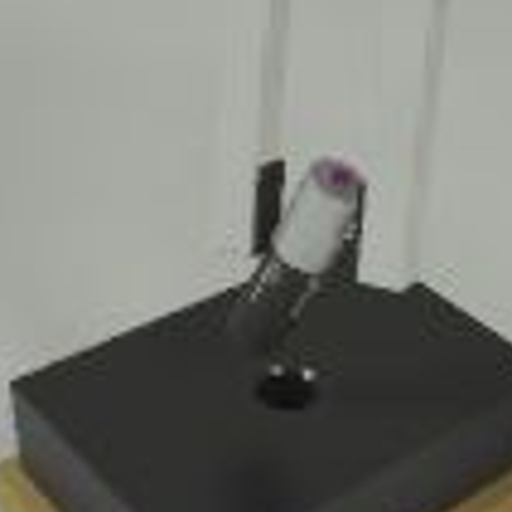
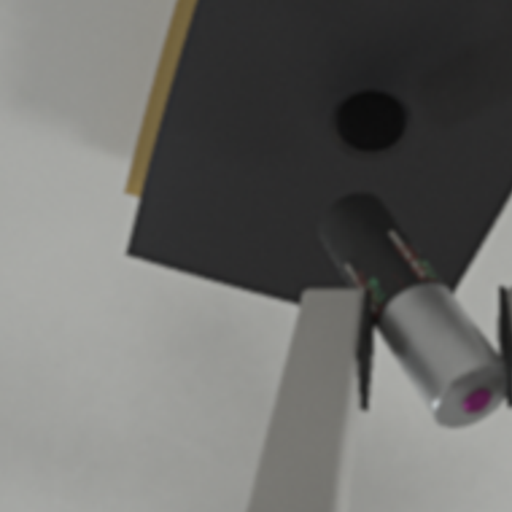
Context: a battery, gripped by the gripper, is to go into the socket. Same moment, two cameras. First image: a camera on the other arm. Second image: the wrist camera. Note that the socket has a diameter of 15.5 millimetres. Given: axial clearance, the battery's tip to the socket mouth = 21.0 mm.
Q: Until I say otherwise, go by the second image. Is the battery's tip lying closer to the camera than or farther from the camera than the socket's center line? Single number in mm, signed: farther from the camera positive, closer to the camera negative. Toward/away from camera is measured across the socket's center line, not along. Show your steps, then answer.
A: The second image: tip at (352, 221), socket at (371, 125)
The first image: tip at (255, 333), socket at (286, 387)
Let g be the gap along the axis, d the offset away from the second image's camera, and s the offset to the right in the second image
s ≈ -4.5 mm
In the second image it looks 18.8 mm out along the axis: 0.52 g + 0.86 d + 0.02 s = 18.8
In the first image it looks 12.2 mm out along the axis: 0.77 g - 0.57 d - 0.28 s = 12.2
Solving: g = 21.0 mm, d = 9.2 mm
Answer: 9.2
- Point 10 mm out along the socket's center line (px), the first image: (288, 355)
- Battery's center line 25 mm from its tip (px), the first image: (295, 261)
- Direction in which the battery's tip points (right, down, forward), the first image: [-0.34, 0.63, 0.70]
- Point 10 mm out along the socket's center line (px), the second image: (372, 150)
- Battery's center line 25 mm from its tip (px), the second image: (406, 300)
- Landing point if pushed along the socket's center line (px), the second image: (351, 162)
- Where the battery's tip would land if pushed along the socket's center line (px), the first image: (253, 401)
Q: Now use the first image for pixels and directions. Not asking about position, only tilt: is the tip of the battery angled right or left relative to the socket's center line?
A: Left
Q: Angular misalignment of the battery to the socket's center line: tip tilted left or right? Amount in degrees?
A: 19° left
